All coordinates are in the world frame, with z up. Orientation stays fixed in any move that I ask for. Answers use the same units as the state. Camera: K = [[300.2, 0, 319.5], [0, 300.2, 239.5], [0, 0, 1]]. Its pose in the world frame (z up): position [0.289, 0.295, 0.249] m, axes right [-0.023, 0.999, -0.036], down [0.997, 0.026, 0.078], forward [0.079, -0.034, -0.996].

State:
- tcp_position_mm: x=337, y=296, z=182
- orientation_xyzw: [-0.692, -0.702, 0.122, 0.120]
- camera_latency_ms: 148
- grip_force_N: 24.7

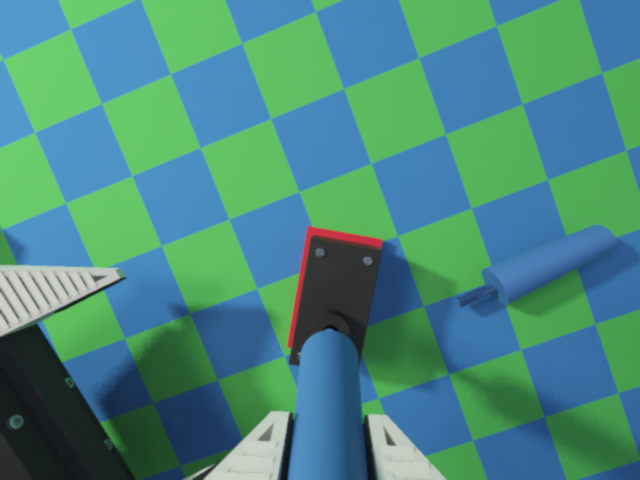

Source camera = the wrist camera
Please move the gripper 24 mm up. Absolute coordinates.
x=337, y=296, z=206
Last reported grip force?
24.7 N
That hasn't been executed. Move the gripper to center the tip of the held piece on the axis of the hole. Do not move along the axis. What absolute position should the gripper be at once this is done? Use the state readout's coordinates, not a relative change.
x=337, y=297, z=182
